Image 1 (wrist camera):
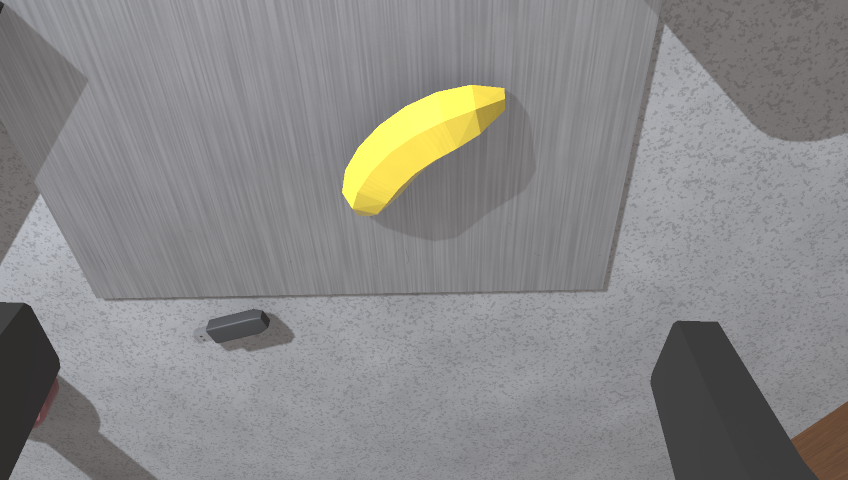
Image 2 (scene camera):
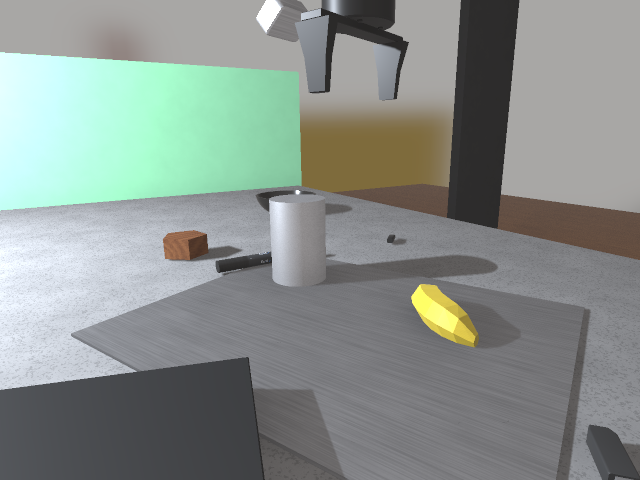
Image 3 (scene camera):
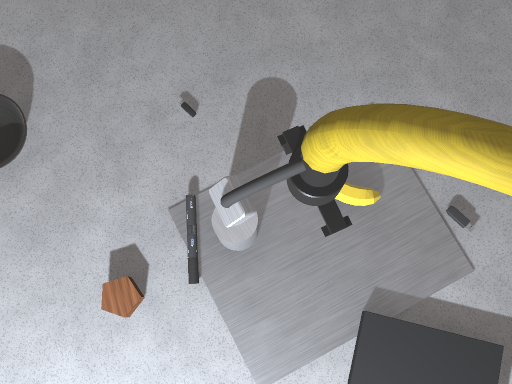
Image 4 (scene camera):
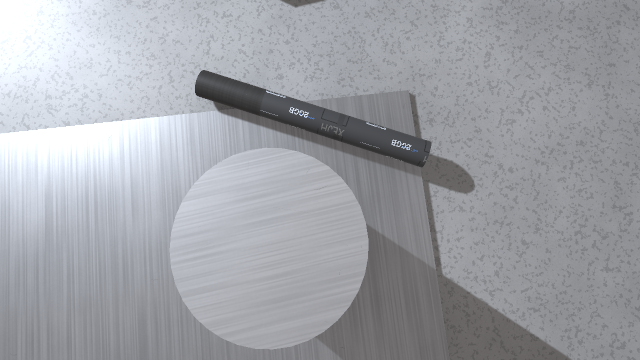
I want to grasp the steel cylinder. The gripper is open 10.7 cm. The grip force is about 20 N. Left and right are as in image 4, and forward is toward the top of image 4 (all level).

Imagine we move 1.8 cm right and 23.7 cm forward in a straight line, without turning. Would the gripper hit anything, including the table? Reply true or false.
false
